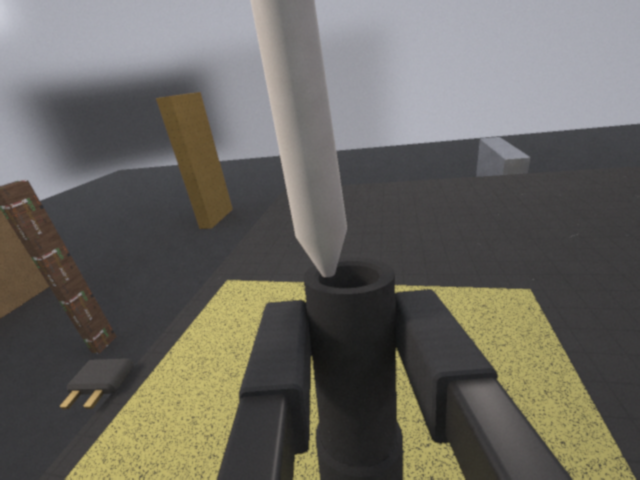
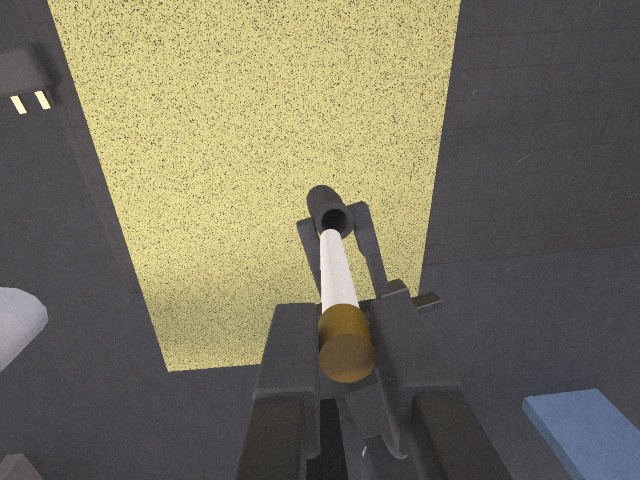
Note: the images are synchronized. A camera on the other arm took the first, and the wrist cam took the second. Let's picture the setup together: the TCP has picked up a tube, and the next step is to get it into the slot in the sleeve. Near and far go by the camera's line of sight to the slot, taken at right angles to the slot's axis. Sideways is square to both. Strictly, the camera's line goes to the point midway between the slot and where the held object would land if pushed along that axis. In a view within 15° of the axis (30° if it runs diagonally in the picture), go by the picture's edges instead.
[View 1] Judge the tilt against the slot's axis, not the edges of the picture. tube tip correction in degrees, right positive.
-4
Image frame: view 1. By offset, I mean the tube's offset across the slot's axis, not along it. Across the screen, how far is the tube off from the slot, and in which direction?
4.6 mm to the left
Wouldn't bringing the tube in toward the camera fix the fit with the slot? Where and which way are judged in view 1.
No
